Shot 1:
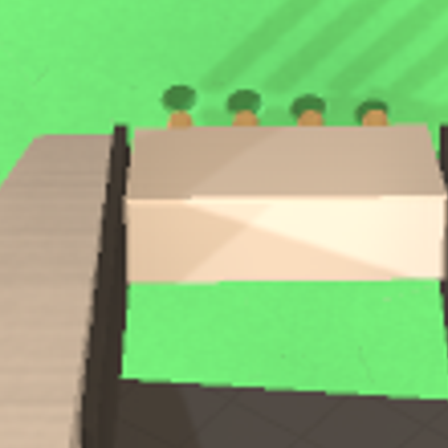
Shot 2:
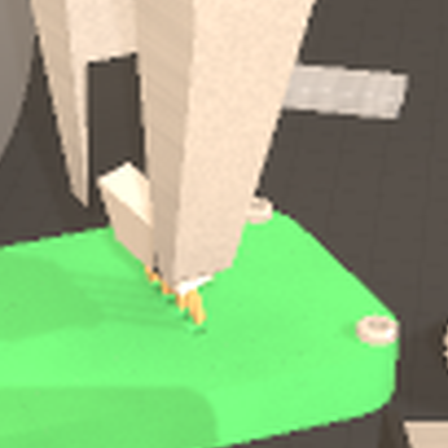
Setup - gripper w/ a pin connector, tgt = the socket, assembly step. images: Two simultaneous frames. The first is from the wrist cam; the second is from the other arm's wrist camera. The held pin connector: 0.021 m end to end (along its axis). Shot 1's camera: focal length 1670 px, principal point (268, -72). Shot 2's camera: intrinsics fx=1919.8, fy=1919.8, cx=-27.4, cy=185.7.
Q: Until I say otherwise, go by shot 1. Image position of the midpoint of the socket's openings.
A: (277, 107)

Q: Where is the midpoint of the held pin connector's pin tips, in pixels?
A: (278, 122)

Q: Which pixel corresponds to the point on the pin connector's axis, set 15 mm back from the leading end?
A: (284, 204)

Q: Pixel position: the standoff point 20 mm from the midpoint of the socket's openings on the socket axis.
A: (280, 287)

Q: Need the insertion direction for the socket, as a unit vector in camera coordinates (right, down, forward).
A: [-0.01, -0.53, 0.85]

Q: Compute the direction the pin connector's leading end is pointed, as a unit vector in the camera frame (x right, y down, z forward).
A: [-0.02, -0.27, 0.96]

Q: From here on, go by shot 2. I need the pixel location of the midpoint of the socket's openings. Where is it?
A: (176, 308)

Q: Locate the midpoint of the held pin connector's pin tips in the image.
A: (176, 298)

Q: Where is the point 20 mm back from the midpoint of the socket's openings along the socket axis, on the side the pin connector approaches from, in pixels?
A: (177, 198)

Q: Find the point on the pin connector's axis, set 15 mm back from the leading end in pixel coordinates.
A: (153, 225)

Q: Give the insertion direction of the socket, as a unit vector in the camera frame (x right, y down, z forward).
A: [0.04, 0.89, 0.45]

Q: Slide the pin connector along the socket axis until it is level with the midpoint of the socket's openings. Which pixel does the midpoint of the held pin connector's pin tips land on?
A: (176, 308)

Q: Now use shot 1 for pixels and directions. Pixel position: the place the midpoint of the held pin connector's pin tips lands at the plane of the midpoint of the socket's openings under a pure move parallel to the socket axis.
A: (277, 107)

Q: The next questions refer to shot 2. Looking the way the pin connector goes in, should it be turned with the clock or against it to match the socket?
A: With it

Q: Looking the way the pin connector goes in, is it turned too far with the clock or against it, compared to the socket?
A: Against it

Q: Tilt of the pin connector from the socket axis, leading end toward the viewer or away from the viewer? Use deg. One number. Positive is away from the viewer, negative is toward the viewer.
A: 7

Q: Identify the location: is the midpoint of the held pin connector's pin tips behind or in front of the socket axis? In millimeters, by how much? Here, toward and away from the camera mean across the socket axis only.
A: 0 mm

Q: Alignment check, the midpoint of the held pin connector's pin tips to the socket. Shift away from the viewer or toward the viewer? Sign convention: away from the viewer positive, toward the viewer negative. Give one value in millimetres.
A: 0

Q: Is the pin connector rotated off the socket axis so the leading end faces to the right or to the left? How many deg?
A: 15° right
